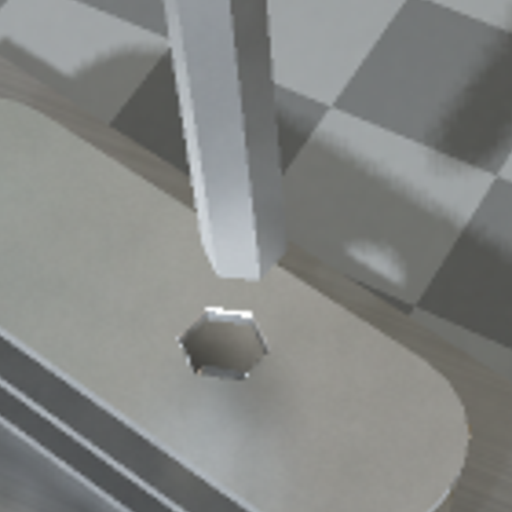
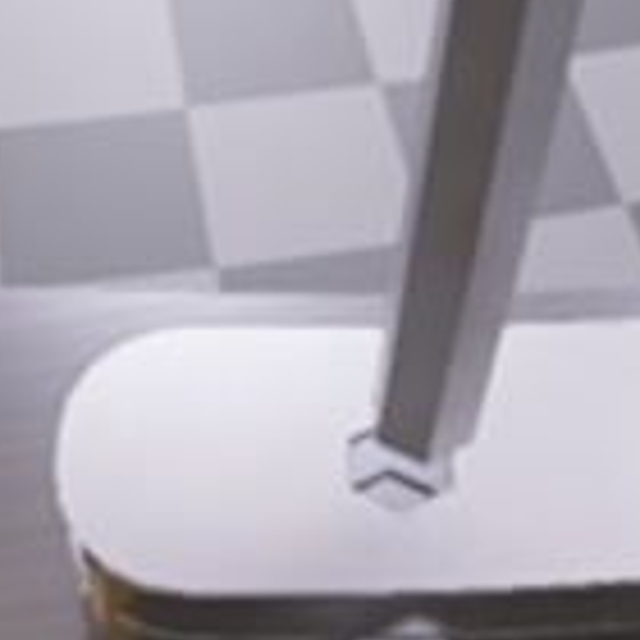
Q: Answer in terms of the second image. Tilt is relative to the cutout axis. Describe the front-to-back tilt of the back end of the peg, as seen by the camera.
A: Leaning away from the camera
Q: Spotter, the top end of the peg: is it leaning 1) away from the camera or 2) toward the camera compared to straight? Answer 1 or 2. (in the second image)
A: 1
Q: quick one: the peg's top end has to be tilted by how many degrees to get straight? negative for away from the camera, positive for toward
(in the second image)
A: +7.4°
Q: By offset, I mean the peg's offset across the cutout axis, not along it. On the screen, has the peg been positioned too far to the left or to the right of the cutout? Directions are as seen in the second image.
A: It has been positioned too far to the right.
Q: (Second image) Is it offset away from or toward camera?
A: Toward
